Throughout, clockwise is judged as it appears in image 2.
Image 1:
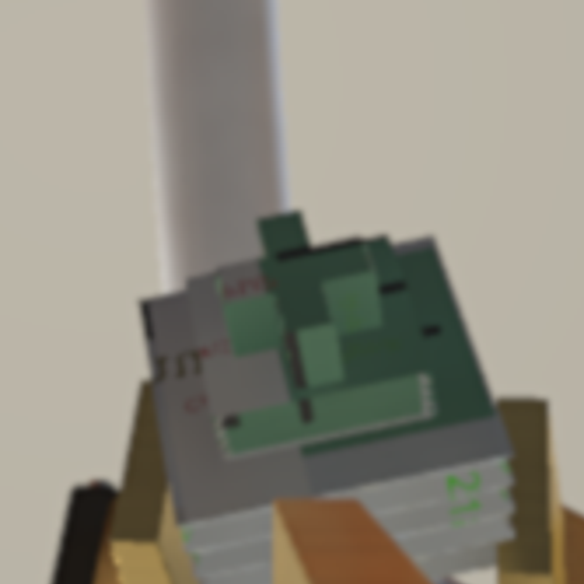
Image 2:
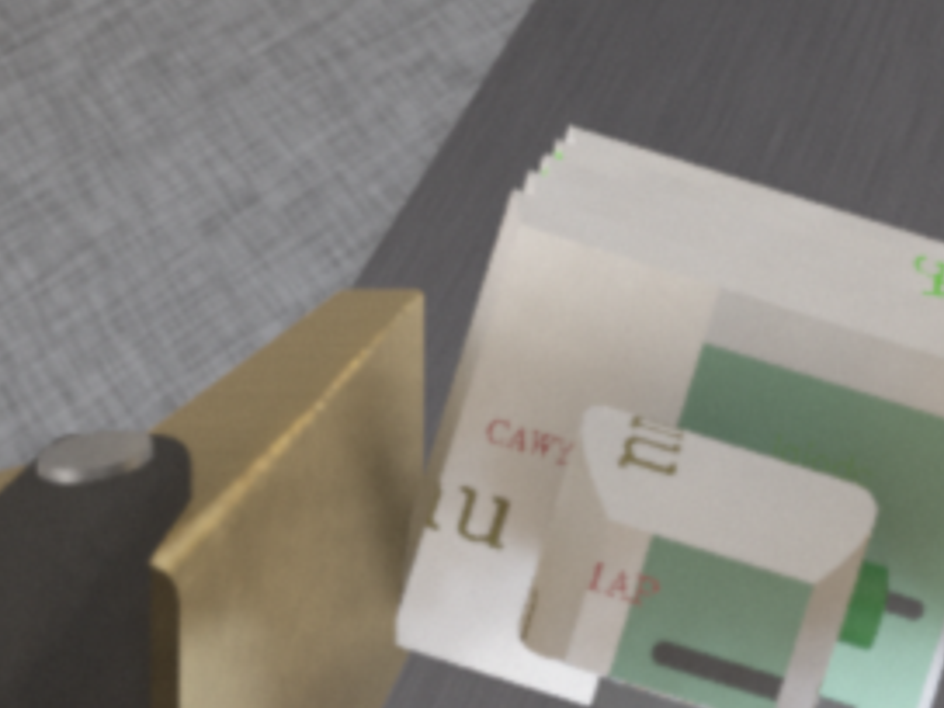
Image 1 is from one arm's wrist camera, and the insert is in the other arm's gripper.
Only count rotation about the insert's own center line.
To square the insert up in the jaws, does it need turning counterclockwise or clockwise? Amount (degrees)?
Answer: 17° counterclockwise
